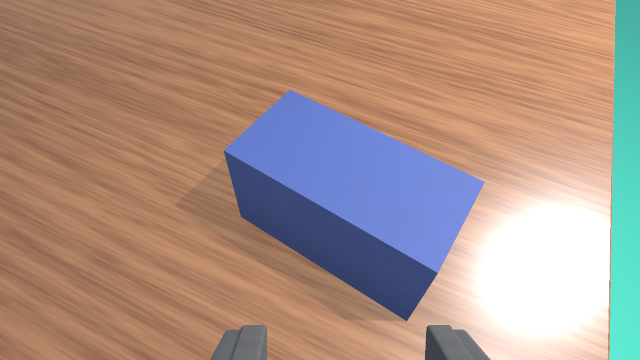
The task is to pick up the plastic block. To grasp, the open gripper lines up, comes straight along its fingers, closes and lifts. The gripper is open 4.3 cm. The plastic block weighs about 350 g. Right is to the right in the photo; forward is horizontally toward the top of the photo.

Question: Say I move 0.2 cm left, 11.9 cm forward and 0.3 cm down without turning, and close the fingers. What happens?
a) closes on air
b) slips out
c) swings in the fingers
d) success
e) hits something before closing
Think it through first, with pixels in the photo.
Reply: Open fingertips: (284, 82) and (377, 83)
Their height above the table: 9.1 cm
Way in: clear.
Between the pads: nothing. They close 3.2 cm to the side of it.
Answer: a
